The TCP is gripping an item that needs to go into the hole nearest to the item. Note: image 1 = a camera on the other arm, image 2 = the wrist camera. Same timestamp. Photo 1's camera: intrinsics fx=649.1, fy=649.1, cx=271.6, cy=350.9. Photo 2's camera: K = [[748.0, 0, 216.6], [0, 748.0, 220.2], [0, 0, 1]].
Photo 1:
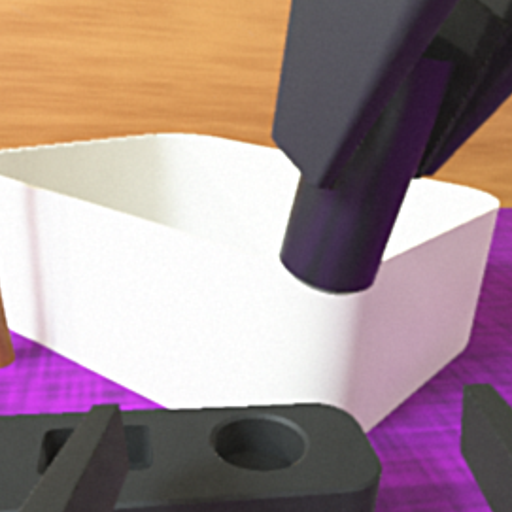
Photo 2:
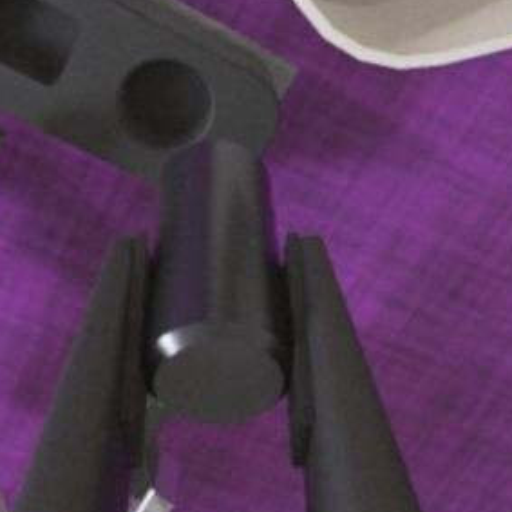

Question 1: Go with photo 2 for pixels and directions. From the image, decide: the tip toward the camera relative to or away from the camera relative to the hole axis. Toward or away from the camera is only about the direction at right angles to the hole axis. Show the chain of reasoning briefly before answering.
Photo 2: tip at (214,183), hole at (165,106)
Photo 1: tip at (324,272), hole at (259,440)
Let g be the gap along the axis, d the offset away from photo 2's camera, and s the offset to the right in photo 2
s ≈ 13.7 mm
In photo 2 it looks 13.3 mm out along the axis: 0.28 g + 0.95 d - 0.11 s = 13.3
In photo 1 it looks 41.2 mm out along the axis: 0.83 g - 0.47 d + 0.31 s = 41.2
Solving: g = 45.7 mm, d = 2.1 mm
=> Away
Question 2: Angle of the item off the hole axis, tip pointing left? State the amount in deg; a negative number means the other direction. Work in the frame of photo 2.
3
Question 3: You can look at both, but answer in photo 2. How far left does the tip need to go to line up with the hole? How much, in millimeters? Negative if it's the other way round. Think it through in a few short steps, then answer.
Tip at (214,183), hole at (165,106)
Gap along the axis ≈ 46.0 mm
Pushed straight in, it lands at (215,120)
Its miss has a component of 51.1 px right
Scale that way ≈ 3.72 px/mm
Offset = 51.1 / 3.72 = 13.7 mm
=> 13.7
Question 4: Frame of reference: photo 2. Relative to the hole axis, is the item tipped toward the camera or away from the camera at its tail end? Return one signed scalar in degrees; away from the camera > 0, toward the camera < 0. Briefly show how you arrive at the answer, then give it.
If it were straight, the item would be seen about 22° from end-on
It's seen about 35° from end-on
Its tail end leans 35 - 22 = 13° away from the camera, so its tip points toward the camera
=> 13
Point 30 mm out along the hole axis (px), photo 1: (267,338)
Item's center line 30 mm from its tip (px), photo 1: (362,153)
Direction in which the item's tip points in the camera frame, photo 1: [-0.23, 0.78, 0.58]
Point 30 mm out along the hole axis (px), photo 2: (156,142)
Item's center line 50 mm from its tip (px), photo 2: (218,361)
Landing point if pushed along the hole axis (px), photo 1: (306,431)
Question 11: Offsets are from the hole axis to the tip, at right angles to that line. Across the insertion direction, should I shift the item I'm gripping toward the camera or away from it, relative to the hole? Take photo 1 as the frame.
I should shift it toward the camera.
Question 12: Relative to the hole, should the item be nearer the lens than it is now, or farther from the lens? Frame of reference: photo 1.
Nearer
